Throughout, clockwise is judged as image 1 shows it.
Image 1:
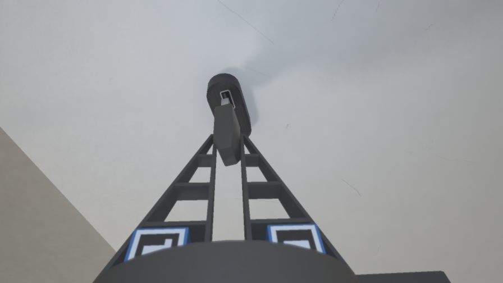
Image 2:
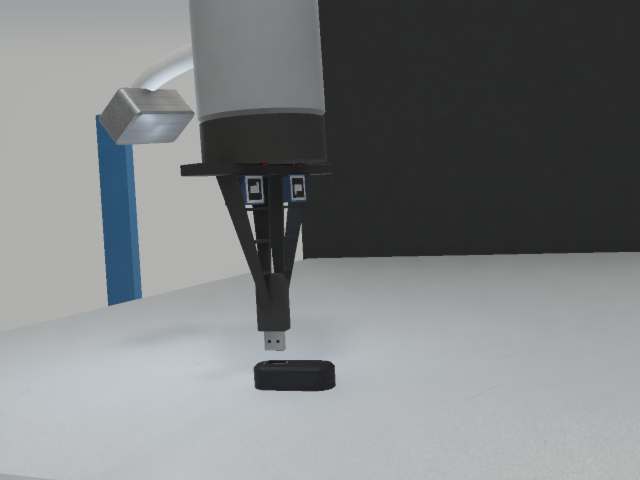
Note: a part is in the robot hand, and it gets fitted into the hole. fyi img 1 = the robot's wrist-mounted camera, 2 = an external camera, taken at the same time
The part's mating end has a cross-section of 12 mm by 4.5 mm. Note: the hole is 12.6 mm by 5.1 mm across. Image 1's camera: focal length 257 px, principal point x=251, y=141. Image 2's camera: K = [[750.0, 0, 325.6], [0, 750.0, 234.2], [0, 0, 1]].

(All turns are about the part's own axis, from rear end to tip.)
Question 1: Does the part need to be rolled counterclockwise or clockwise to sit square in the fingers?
Clockwise
